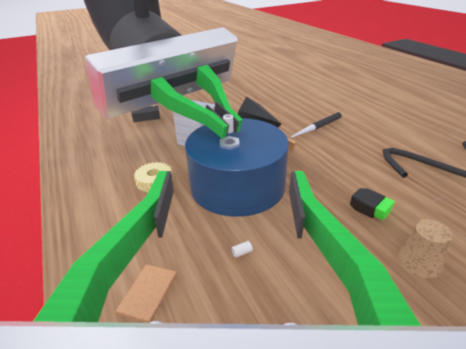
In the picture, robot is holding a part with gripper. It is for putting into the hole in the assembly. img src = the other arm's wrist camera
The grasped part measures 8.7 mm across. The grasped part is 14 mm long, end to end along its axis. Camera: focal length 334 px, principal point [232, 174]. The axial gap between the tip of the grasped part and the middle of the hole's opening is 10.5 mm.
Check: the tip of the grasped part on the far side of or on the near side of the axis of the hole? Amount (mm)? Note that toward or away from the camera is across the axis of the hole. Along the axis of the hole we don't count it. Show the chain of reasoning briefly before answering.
Tip at [228, 130], hole at [229, 141]
Gap along the axis ≈ 10.5 mm
Pushed straight in, it lands at [229, 141]
Its miss has a component of 0.3 px to the far side
Scale that way ≈ 0.55 px/mm
Offset = 0.3 / 0.55 = 0.5 mm
Answer: Far side, 0.5 mm
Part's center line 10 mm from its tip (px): [228, 120]
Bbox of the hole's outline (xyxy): [224, 138, 235, 144]
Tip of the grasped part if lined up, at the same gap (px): [229, 131]
